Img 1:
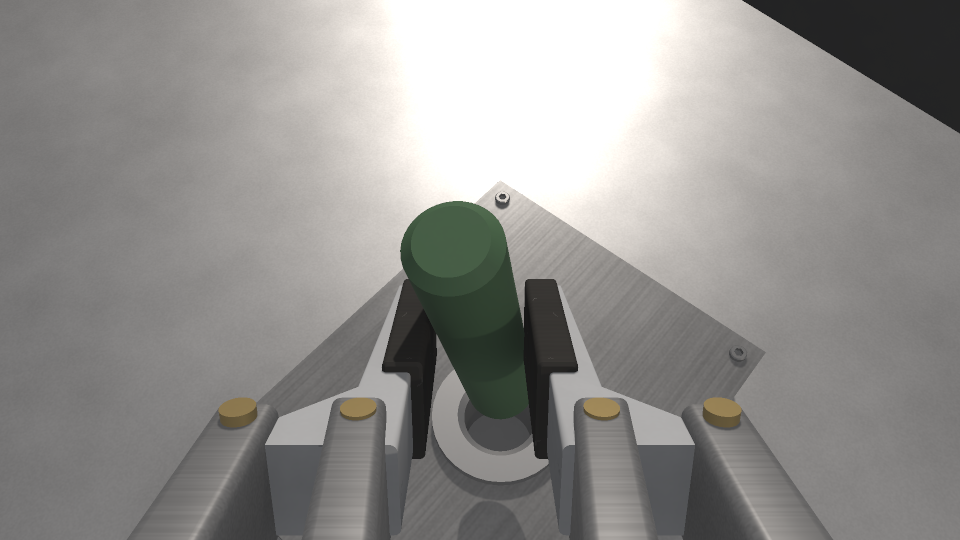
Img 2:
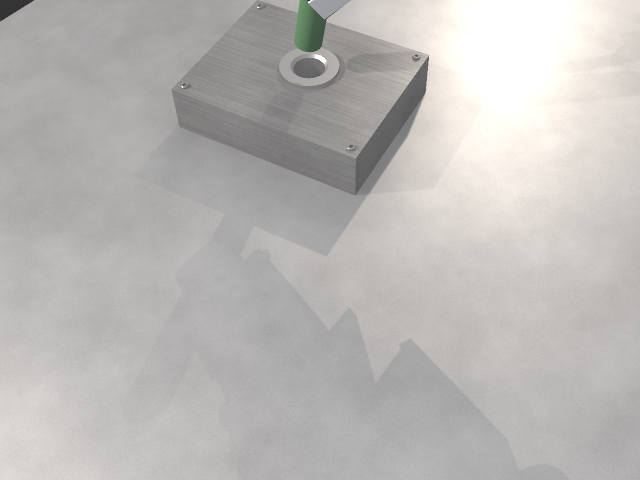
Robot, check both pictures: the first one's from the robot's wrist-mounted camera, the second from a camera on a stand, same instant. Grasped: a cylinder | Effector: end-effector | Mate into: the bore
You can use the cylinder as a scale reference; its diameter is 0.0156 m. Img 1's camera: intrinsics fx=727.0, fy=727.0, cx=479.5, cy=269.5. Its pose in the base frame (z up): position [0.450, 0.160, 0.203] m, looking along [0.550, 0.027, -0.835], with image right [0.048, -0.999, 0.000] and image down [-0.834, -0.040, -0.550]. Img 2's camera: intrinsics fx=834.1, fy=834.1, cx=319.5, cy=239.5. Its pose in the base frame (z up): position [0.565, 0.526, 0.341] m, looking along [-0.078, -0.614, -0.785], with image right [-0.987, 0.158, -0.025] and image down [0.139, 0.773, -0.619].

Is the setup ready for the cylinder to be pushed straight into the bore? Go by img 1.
No. Swing the cylinder's back end 7° right and 8° away from the camera, pivoting on its bottom. Then slide it straight in.
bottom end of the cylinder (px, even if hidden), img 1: (501, 388)
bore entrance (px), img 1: (500, 414)
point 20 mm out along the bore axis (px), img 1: (502, 380)
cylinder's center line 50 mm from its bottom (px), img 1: (472, 305)
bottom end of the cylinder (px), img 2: (307, 44)
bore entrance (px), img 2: (309, 65)
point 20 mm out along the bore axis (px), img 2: (307, 37)
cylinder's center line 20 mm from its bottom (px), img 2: (312, 17)
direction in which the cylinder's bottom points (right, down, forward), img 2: [-0.13, 0.54, 0.83]
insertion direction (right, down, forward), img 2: [0.03, 0.62, 0.79]
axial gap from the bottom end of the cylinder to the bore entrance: 15.0 mm
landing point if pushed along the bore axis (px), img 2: (308, 65)
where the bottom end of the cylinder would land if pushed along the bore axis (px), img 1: (500, 413)
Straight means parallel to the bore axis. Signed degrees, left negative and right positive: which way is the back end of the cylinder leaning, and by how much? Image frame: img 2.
+9°
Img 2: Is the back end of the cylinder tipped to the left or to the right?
right
